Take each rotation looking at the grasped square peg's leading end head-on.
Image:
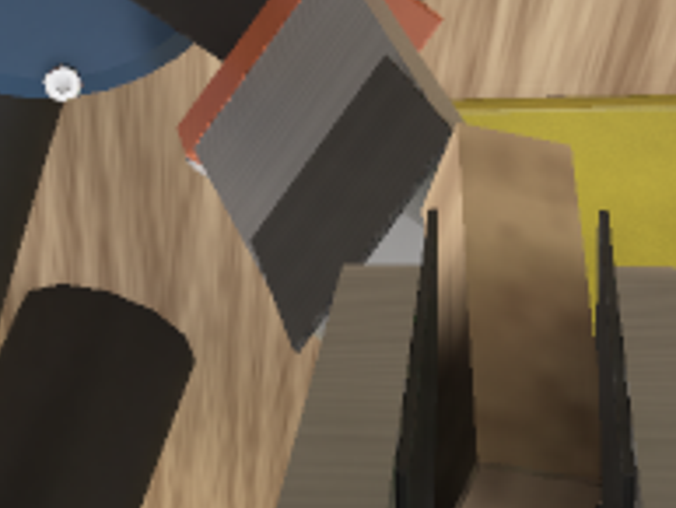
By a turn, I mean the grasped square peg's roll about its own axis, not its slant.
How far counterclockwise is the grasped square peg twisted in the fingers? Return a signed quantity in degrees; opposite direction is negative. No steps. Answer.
18

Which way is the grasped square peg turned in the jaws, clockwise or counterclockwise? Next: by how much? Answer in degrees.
18 degrees counterclockwise
